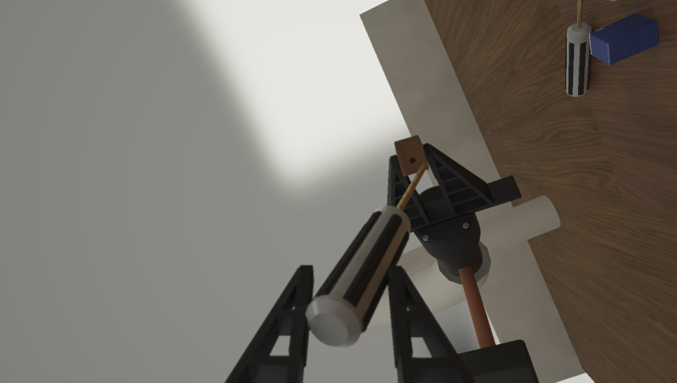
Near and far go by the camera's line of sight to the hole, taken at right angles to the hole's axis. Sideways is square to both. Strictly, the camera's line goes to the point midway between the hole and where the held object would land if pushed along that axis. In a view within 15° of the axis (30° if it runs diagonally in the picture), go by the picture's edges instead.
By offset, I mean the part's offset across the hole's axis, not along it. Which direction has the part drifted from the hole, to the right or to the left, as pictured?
It has drifted to the right.
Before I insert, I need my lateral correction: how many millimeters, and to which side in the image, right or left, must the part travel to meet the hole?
6.8 mm, left
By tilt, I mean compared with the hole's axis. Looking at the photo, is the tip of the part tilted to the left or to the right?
To the right.
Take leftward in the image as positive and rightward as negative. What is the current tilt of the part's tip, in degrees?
-17°
